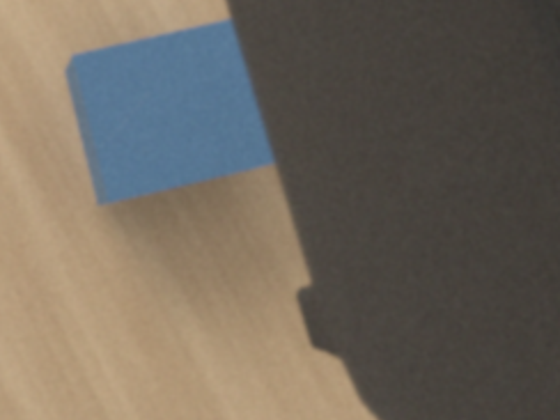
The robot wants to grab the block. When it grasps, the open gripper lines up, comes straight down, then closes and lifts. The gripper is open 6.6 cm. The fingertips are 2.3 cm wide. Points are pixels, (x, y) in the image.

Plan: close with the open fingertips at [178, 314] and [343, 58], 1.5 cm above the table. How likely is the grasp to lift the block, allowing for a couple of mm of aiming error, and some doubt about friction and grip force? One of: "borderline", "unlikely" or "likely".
unlikely
